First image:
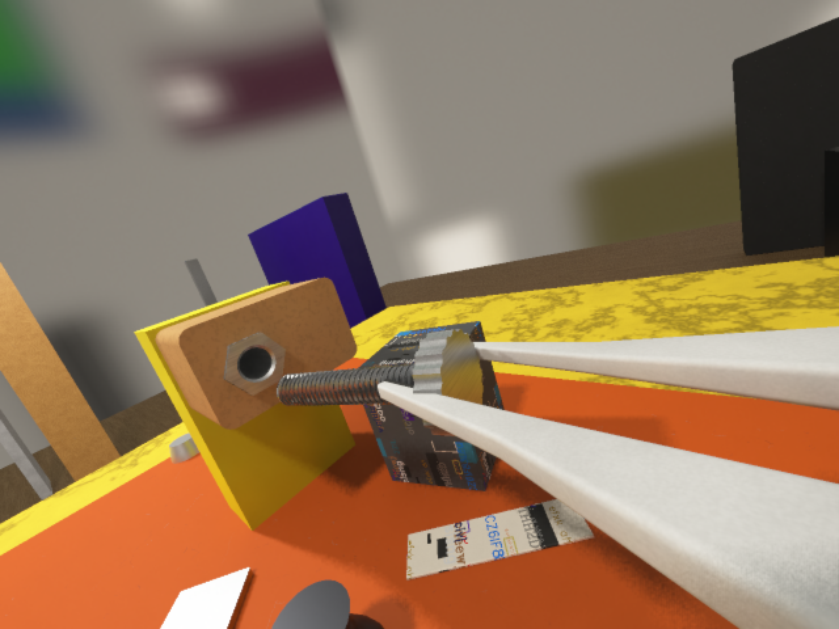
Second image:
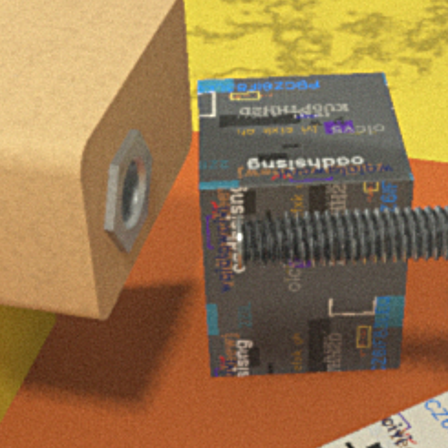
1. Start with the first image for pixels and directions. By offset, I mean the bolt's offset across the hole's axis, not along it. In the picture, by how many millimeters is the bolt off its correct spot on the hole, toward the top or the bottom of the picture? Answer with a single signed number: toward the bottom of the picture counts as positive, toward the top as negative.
+9.8 mm
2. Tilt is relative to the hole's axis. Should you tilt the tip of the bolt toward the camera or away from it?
away
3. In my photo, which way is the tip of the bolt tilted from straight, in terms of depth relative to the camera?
Toward the camera
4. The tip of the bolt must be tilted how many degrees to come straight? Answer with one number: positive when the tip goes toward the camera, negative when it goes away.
-12°
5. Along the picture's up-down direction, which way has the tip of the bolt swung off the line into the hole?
Downward
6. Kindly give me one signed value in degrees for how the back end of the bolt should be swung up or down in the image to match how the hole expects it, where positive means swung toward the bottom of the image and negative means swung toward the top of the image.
+10°
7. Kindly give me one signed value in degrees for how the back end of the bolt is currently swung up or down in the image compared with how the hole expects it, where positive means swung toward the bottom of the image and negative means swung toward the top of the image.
-10°
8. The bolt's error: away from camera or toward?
Away from the camera.
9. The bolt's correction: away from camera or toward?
Toward the camera.
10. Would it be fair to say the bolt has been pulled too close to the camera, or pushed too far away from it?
pushed
